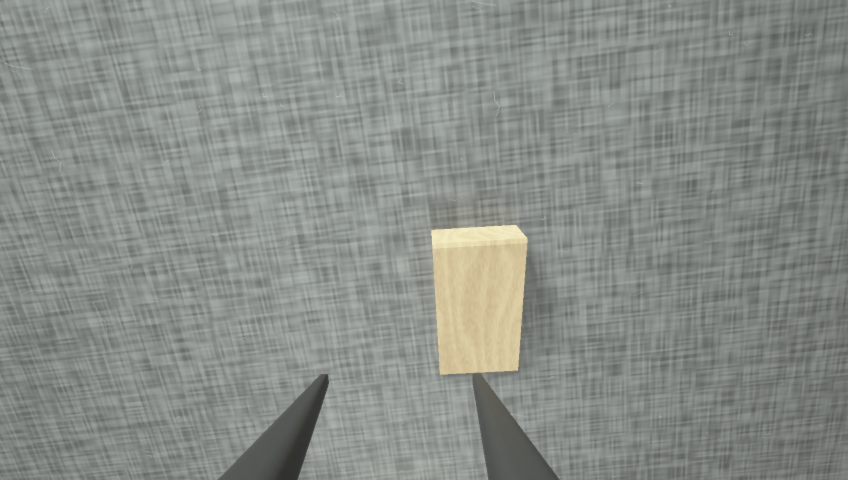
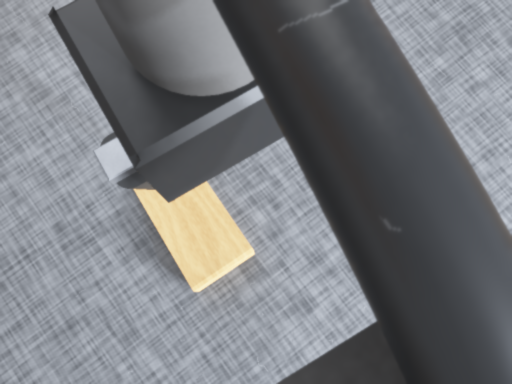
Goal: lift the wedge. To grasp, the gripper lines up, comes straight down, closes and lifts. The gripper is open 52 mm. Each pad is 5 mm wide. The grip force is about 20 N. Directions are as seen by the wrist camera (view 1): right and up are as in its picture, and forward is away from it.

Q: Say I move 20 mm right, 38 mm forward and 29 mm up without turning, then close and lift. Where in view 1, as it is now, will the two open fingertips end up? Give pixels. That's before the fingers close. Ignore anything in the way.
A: (392, 288) and (508, 287)

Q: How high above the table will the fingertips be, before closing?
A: 7 mm

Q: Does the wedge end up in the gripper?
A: No.
